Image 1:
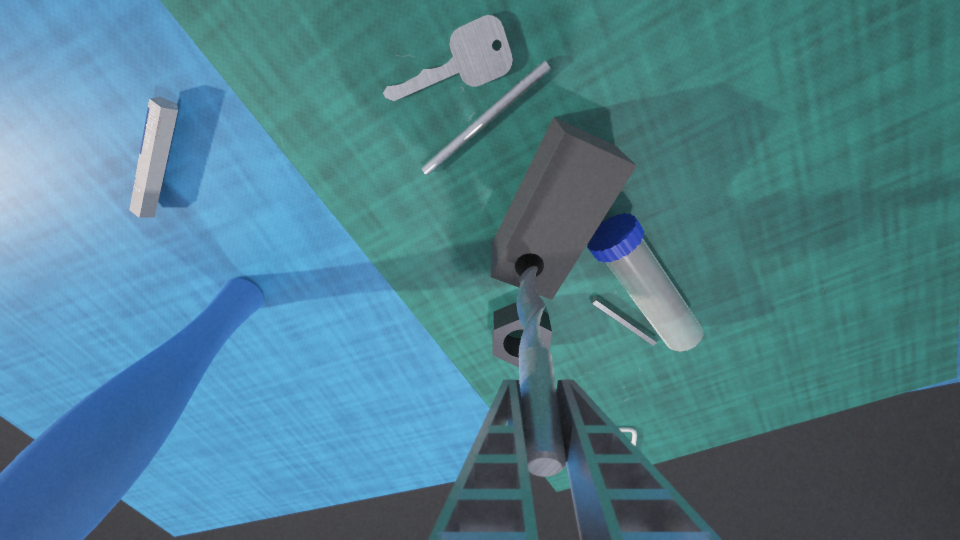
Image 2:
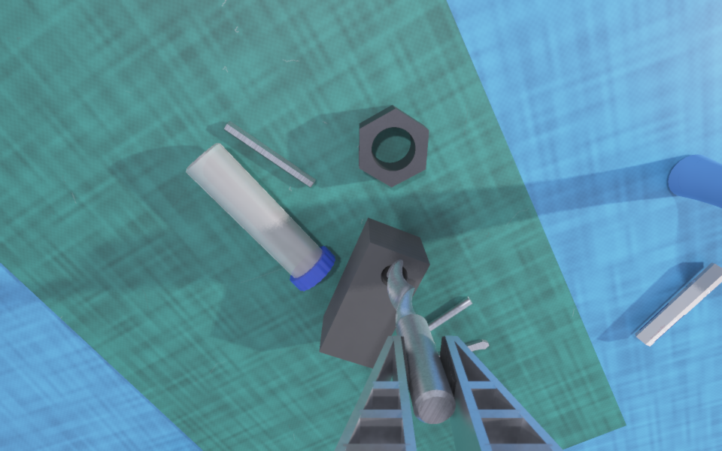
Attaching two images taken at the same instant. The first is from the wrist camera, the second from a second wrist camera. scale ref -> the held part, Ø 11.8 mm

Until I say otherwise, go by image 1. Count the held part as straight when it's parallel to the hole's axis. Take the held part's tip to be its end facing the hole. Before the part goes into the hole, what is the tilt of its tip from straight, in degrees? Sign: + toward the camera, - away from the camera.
+4°
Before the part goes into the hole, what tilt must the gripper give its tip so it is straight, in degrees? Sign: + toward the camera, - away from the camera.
-4°
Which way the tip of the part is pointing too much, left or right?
It points too much to the right.
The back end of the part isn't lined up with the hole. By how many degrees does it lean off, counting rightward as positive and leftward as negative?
-2°
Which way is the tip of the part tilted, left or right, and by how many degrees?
Right, 2 degrees
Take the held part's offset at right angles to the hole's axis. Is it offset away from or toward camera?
Away
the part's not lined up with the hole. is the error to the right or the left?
to the left
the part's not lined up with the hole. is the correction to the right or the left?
to the right
